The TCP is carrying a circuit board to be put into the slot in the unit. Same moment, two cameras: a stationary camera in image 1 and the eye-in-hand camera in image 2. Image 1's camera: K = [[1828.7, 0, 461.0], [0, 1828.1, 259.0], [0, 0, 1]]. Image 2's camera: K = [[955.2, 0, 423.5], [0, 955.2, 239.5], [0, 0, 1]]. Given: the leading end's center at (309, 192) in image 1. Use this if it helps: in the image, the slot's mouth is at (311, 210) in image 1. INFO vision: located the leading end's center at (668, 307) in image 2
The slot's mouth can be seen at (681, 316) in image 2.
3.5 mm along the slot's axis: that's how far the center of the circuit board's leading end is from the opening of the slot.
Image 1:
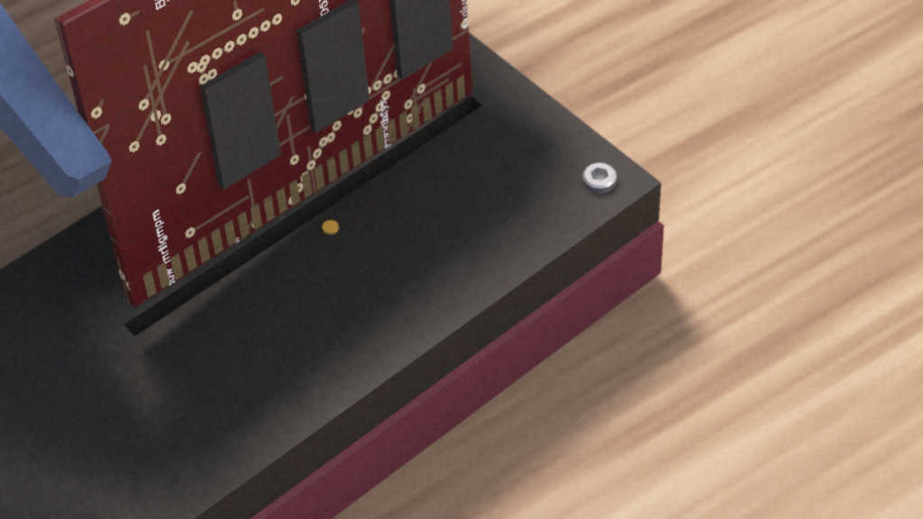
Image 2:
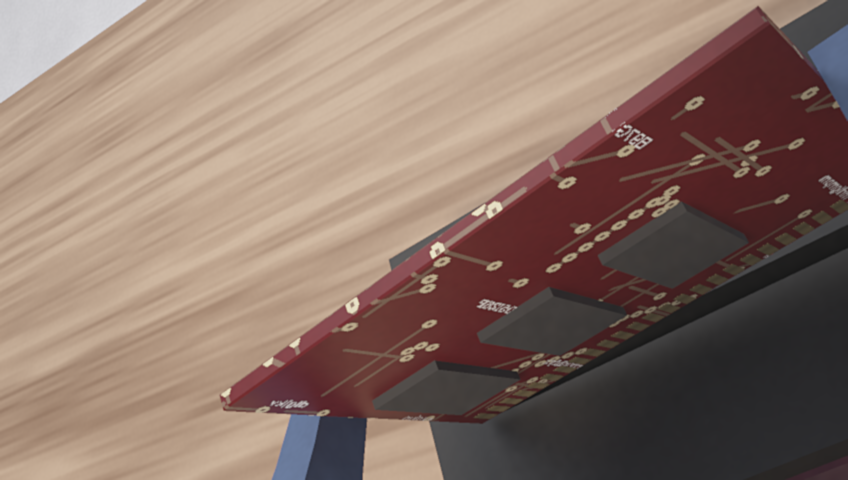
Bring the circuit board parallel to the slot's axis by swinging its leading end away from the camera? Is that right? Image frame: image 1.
Yes

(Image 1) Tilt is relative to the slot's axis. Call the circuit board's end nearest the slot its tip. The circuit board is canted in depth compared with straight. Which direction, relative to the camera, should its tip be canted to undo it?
Away from the camera

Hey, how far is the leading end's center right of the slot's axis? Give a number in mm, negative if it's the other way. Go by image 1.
0.2

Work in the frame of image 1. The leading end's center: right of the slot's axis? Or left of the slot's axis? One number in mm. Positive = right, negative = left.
0.2

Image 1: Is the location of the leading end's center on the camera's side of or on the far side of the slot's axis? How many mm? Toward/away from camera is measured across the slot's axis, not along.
Camera's side, 0.1 mm

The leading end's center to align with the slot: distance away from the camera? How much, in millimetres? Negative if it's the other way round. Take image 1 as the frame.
0.1

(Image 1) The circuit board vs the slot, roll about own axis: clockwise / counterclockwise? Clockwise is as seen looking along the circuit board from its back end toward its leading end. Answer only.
Counterclockwise

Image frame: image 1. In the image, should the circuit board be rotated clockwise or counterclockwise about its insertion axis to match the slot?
clockwise
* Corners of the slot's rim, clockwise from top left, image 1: (123, 324), (470, 96), (482, 105), (134, 336)
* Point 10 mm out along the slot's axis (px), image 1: (301, 157)
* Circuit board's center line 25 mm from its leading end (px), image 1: (285, 30)
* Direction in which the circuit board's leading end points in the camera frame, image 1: [0.05, 0.72, 0.69]
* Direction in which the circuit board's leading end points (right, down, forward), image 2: [0.61, 0.18, 0.77]
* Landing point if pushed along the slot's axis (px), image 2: (680, 315)
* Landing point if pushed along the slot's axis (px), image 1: (312, 210)

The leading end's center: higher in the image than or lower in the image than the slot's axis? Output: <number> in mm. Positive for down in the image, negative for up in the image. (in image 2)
-0.1
